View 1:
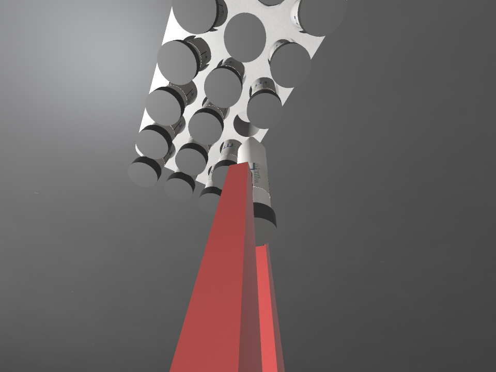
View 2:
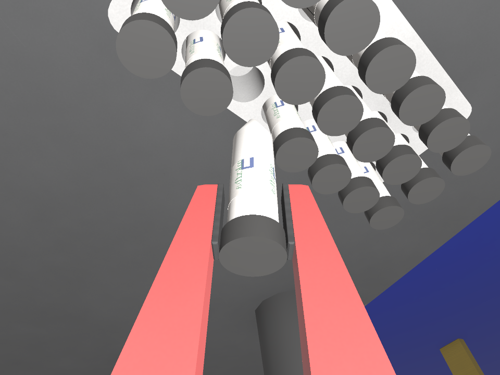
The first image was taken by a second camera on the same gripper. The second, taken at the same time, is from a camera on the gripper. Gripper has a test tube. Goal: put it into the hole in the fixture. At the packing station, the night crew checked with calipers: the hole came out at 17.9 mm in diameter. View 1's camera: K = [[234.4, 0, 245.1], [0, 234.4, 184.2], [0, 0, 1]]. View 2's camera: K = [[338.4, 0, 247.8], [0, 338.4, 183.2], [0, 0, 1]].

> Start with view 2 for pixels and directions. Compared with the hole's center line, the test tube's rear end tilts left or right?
Left
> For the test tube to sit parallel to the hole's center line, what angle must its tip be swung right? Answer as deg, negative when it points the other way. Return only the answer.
-8
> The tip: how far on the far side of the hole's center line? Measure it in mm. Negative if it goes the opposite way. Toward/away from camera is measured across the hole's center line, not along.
3.9
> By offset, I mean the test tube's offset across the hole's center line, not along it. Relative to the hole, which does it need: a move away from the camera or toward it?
toward
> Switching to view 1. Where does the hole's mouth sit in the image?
(246, 124)
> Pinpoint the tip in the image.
(251, 139)
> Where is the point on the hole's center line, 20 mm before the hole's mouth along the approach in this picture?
(245, 136)
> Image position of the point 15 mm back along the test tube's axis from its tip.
(251, 154)
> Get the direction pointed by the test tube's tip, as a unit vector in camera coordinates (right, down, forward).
[0.01, -0.68, 0.74]
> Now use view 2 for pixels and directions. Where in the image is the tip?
(252, 122)
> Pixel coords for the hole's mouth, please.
(244, 84)
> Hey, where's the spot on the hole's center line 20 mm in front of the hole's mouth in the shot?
(250, 106)
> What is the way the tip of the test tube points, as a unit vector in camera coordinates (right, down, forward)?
[0.01, -0.68, 0.74]
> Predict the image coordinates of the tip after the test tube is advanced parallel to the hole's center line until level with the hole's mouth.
(244, 92)
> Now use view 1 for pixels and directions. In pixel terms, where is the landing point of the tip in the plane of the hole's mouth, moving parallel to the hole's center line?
(252, 122)
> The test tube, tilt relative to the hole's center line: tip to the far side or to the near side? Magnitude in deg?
7° to the near side
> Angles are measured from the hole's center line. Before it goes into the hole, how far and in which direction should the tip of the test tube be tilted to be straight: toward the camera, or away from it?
7° away from the camera
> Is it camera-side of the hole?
Yes.
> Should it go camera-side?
No.
